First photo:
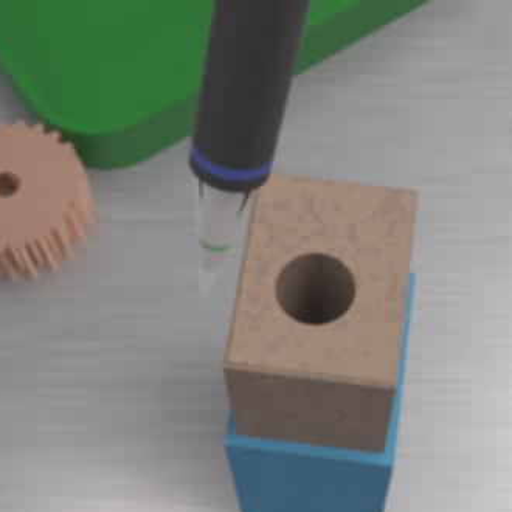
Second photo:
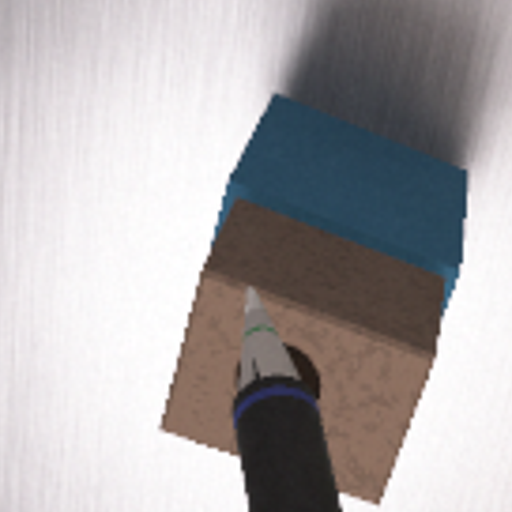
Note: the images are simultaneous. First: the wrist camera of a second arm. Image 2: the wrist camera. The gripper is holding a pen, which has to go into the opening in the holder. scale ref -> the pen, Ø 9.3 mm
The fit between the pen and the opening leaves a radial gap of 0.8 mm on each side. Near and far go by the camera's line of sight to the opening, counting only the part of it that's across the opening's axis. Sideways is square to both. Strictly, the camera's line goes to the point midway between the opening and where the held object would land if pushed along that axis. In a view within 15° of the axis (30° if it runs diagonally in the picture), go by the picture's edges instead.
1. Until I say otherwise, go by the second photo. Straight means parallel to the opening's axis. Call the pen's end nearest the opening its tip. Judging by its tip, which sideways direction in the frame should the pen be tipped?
Right

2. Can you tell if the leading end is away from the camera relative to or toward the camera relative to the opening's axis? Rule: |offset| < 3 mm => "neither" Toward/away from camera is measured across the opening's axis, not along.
toward

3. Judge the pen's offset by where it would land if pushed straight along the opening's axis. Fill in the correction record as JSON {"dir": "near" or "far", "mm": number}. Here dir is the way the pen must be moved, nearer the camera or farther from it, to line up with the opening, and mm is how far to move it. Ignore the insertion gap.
{"dir": "far", "mm": 13.2}

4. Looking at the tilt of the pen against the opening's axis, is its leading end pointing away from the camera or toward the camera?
toward

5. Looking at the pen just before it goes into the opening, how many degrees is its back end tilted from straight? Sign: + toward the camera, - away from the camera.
-10°

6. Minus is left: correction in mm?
6.7 mm

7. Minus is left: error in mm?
-6.7 mm
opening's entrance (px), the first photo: (315, 288)
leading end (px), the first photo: (204, 292)
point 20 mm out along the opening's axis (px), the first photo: (315, 211)
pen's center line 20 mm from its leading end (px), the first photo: (228, 171)
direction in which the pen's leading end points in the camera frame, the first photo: [-0.21, 0.62, 0.75]
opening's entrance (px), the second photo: (277, 383)
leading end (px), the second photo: (250, 290)
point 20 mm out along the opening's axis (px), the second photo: (254, 455)
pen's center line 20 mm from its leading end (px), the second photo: (273, 403)
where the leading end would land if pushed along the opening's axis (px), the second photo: (259, 268)
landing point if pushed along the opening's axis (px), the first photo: (209, 317)
